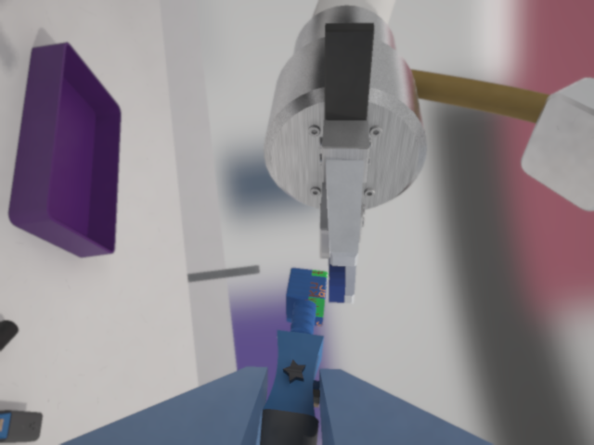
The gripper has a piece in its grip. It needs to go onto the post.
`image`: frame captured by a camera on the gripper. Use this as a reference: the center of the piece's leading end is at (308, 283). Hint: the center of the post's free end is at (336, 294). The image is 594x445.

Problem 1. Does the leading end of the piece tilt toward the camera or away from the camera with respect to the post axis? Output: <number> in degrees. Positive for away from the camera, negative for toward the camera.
0

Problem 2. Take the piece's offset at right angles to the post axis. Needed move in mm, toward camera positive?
-10.0 mm

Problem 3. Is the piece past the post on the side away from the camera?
No
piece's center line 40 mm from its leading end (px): (289, 417)
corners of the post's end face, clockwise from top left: (328, 285), (345, 286), (344, 303), (328, 302)
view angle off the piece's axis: 56°
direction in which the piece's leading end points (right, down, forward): [0.14, -0.73, 0.67]
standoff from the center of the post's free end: 3.0 mm
